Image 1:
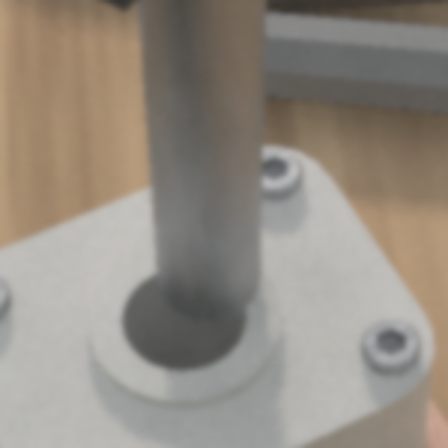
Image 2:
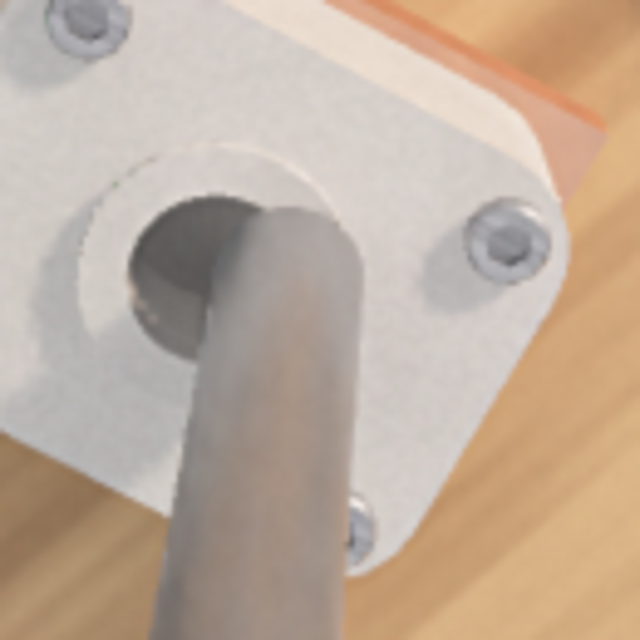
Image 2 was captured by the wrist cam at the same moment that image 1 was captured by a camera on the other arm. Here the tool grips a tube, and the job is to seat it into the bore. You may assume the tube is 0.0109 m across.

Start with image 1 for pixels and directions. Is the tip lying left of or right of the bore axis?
right

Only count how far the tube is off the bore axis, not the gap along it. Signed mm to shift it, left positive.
2.9 mm

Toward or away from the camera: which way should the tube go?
Toward the camera

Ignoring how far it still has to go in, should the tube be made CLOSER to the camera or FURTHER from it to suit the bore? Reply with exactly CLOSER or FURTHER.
CLOSER

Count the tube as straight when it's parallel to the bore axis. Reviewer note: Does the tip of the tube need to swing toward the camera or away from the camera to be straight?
The tip needs to swing 6° toward the camera.

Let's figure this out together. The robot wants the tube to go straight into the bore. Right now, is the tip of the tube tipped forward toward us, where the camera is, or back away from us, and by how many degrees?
Back away from us, 6 degrees.
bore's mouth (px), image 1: (184, 318)
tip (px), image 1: (208, 275)
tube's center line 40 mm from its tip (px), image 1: (202, 52)
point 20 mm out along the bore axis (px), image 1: (173, 202)
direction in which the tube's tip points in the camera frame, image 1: [-0.04, 0.48, 0.88]
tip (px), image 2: (289, 276)
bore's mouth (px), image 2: (215, 280)
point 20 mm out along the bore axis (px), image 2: (213, 376)
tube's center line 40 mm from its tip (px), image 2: (258, 535)
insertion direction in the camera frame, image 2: [0.00, -0.23, 0.97]
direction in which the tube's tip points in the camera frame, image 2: [0.06, -0.30, 0.95]
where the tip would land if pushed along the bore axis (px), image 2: (289, 273)
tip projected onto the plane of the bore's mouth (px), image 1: (209, 279)

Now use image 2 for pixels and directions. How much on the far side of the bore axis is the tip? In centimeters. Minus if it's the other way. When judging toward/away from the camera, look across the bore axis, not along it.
-0.05

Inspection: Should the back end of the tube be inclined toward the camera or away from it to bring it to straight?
The back end should be inclined 4° toward the camera.

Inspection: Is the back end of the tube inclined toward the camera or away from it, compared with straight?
The back end is inclined 4° away from the camera.
